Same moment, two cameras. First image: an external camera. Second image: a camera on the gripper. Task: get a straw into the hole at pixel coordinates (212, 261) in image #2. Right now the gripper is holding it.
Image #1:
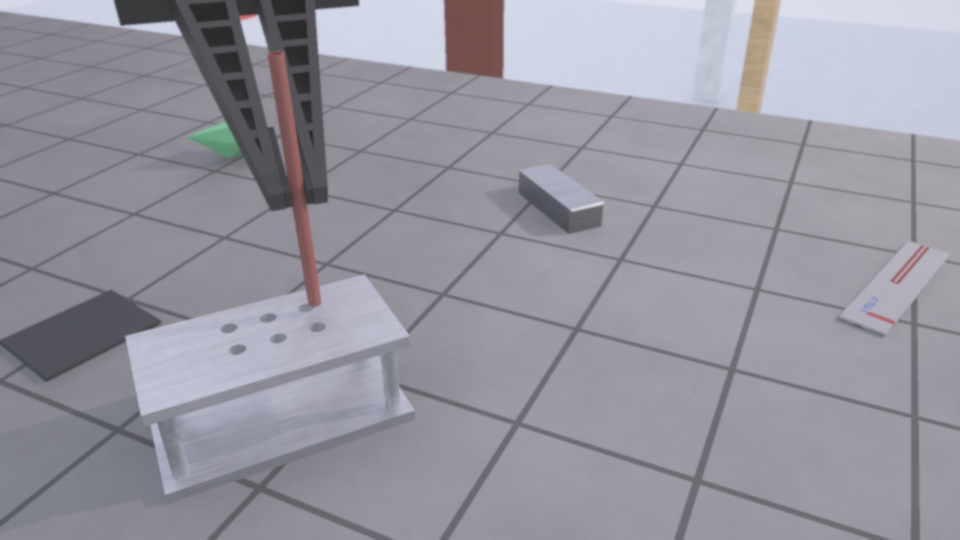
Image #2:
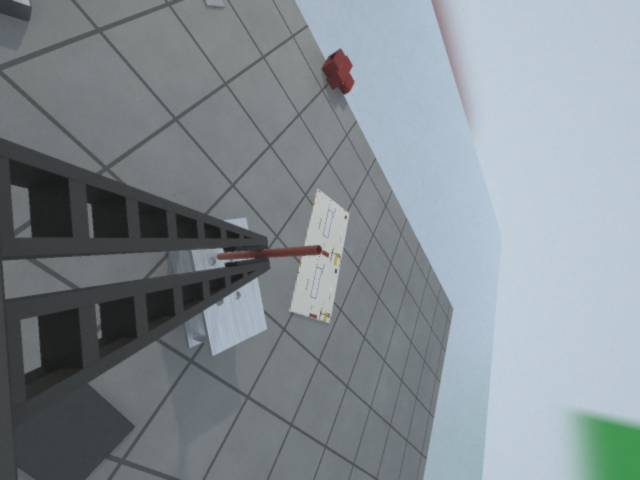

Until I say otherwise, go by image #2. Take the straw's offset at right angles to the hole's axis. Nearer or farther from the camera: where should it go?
nearer
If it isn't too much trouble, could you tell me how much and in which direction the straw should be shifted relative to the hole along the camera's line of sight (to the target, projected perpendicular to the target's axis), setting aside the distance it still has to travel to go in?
3.6 mm toward the camera
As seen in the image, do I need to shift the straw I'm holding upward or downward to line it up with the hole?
downward
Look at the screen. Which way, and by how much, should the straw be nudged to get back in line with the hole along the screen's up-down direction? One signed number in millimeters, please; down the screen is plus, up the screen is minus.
+2.7 mm
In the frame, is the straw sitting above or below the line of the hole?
Above
